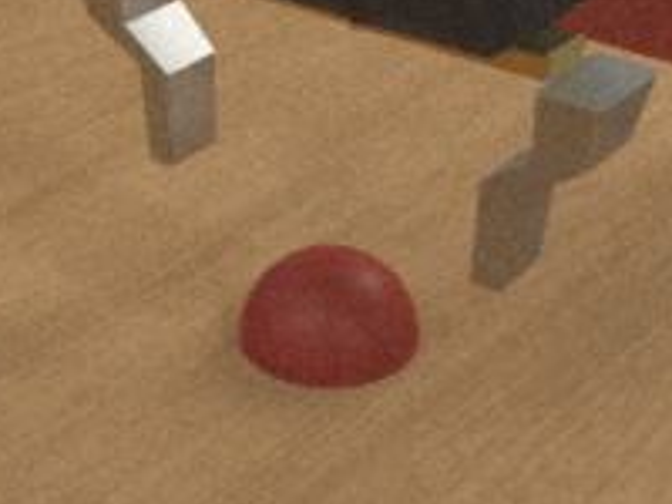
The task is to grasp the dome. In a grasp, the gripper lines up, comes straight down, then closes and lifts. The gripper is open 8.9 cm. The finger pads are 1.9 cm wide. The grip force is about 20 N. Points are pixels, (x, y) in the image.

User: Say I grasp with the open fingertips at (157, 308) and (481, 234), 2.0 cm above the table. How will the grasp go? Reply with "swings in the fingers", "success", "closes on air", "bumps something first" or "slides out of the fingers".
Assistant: slides out of the fingers
